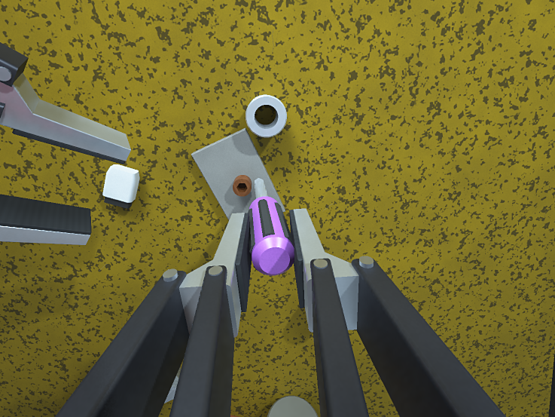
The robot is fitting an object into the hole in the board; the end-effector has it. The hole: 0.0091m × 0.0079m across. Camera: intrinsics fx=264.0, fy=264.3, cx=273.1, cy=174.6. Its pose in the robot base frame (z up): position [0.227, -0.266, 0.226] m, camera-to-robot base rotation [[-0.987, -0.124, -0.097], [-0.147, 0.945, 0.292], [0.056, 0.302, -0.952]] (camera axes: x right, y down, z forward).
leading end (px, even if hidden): [258, 182]
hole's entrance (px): [242, 187]
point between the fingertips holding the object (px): [270, 230]
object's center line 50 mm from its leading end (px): [263, 206]
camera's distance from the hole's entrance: 22.0 cm
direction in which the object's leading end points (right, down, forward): [-0.11, -0.28, 0.95]
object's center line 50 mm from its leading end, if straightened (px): [259, 208]
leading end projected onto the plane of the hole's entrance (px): [258, 181]
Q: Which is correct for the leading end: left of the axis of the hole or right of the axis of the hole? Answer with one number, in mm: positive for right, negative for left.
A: 13.4
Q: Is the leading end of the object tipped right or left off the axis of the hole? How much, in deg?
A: left, 3 deg
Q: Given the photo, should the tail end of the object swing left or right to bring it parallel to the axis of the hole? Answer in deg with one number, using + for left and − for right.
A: 3
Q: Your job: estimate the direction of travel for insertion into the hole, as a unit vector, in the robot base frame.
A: [0.00, 0.00, -1.00]
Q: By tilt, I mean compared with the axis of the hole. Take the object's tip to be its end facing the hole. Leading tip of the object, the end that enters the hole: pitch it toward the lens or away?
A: Toward the lens
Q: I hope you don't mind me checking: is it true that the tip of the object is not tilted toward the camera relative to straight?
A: Yes
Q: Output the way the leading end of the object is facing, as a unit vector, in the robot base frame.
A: [0.05, 0.03, -1.00]
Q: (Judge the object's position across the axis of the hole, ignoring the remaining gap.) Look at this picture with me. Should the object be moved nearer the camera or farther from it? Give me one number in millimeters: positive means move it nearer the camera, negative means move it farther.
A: -6.6 mm
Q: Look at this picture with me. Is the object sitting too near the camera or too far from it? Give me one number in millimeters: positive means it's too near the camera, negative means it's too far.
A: +6.6 mm
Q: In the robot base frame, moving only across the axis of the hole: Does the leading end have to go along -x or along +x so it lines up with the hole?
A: +x
